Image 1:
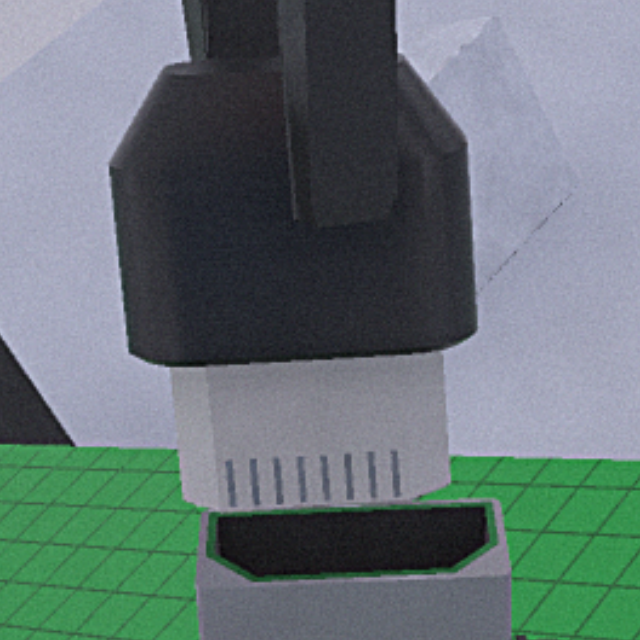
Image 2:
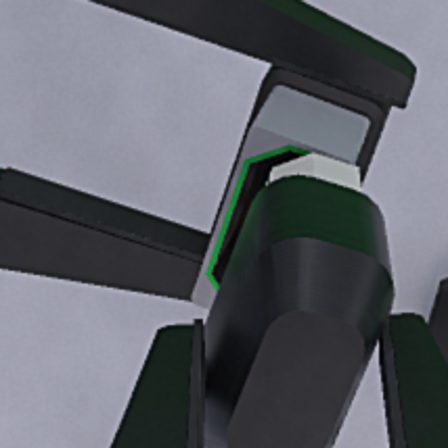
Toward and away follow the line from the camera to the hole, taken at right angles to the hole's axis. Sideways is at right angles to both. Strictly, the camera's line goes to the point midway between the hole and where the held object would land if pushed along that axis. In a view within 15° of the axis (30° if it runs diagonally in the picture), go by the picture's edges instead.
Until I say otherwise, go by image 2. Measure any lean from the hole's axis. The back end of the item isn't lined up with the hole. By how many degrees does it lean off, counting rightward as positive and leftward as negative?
+12°
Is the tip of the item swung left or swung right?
It's swung left.
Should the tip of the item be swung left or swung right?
It should be swung right.
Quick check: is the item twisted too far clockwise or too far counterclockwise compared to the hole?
clockwise
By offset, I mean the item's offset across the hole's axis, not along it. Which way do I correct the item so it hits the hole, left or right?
left
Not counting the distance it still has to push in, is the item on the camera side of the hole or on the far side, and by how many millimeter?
On the camera side, 2.6 mm.
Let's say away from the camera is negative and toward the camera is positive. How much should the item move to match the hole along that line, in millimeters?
-2.6 mm
